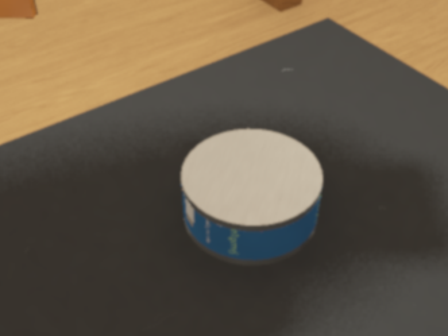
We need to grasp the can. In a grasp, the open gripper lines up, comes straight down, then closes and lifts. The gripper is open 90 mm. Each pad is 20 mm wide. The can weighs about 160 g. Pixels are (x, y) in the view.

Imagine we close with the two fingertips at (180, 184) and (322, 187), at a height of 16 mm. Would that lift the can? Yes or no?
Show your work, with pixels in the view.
Way in: clear.
The fingers overlap it by 19 mm from their tips.
Width at the pads: 84 mm
Once gripped, the pads press on it head-on.
Weight: about 160 g
Center of mass: (251, 193), 8 mm horizontally from the middle of where it's gripped
The pads can hold that.
Answer: Yes
